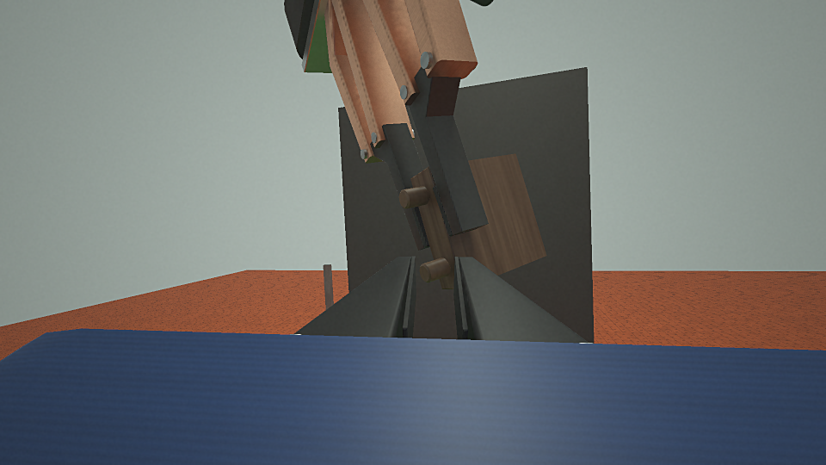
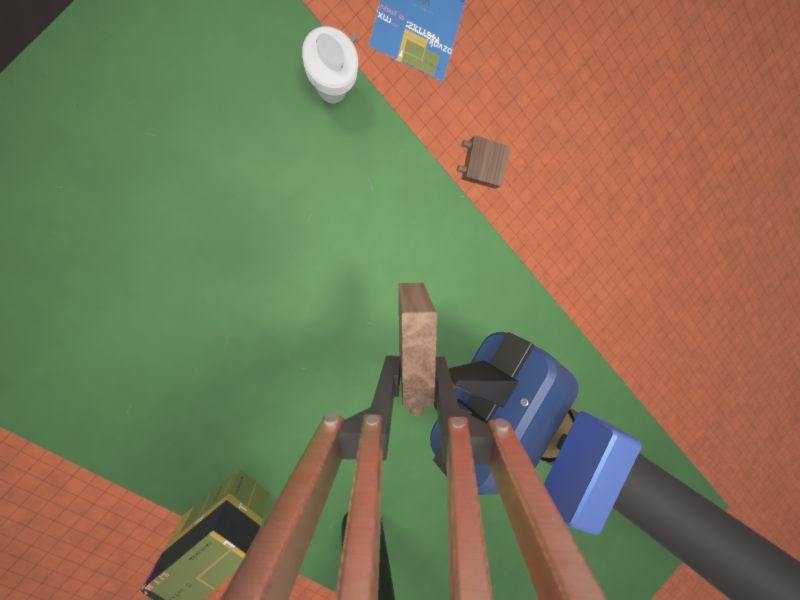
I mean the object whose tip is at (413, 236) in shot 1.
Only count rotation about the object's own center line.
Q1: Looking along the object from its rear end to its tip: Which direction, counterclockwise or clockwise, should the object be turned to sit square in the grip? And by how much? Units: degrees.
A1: Clockwise, 5 degrees
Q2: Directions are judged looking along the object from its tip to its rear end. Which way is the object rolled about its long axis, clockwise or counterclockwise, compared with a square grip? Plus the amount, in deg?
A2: Clockwise, 5 degrees
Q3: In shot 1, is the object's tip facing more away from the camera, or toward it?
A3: Toward
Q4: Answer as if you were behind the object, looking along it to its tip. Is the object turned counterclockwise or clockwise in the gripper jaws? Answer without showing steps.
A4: Counterclockwise
